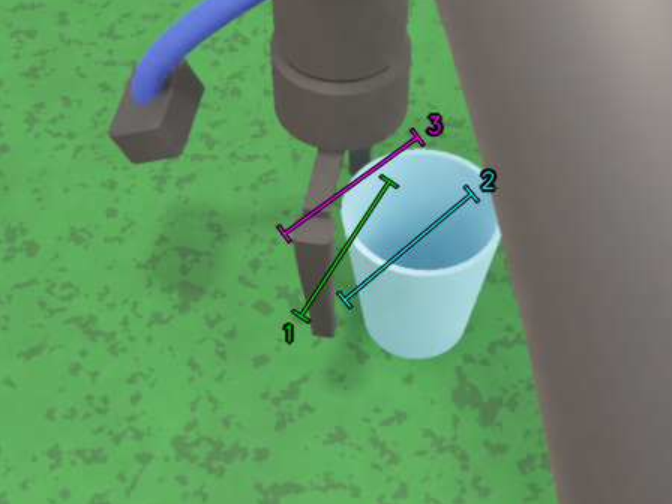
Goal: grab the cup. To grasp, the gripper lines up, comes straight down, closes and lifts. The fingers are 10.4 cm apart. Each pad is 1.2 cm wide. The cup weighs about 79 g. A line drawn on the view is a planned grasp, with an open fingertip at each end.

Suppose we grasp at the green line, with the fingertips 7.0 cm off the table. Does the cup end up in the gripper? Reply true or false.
false
